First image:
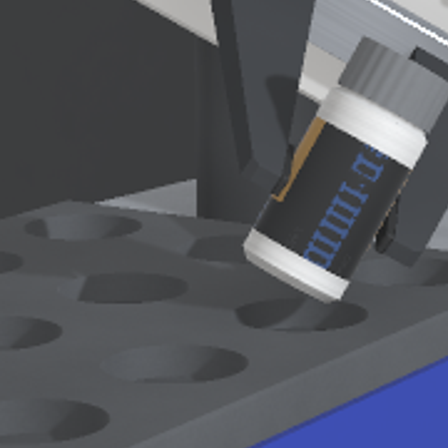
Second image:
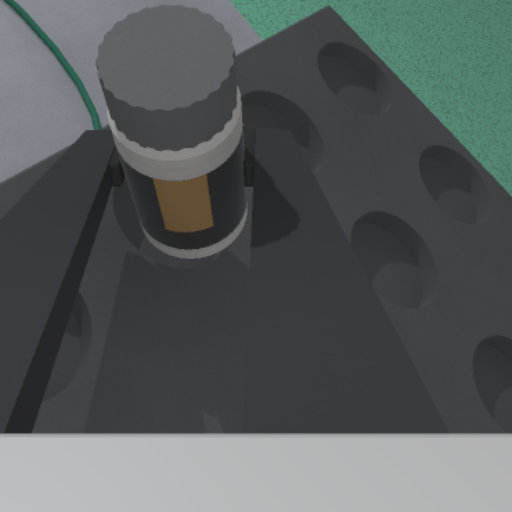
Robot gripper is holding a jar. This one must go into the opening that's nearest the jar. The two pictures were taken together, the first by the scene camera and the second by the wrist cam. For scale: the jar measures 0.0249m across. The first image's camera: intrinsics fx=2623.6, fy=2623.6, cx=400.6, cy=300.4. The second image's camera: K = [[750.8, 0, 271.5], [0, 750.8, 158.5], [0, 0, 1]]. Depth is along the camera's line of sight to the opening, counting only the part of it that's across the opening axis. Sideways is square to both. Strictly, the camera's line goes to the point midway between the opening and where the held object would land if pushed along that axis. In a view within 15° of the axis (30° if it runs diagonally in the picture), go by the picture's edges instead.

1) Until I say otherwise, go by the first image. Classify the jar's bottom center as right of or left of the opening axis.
left
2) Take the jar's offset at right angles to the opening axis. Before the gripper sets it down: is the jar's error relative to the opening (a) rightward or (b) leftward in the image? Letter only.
b
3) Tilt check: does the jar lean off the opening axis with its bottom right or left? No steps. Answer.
left
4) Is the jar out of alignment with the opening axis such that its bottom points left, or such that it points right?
left
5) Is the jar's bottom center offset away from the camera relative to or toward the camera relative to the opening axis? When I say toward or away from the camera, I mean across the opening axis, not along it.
away
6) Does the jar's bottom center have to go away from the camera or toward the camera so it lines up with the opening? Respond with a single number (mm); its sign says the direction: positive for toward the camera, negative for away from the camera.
+3.9
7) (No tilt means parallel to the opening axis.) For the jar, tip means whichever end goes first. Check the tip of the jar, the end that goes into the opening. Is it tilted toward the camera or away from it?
Toward the camera
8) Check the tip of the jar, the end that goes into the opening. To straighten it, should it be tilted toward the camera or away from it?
Away from it
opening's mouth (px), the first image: (299, 314)
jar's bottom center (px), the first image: (287, 280)
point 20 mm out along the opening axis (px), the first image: (299, 227)
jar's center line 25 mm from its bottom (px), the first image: (340, 183)
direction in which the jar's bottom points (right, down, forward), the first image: [-0.49, 0.87, 0.03]
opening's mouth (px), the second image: (173, 210)
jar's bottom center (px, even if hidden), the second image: (194, 213)
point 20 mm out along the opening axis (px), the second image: (211, 166)
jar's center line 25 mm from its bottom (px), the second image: (183, 155)
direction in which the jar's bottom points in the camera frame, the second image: [0.00, 0.54, 0.84]
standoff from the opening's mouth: 7.0 mm
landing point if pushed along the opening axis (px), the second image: (181, 228)
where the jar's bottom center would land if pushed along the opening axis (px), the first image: (287, 310)
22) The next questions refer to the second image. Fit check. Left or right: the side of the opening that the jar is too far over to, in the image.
Right
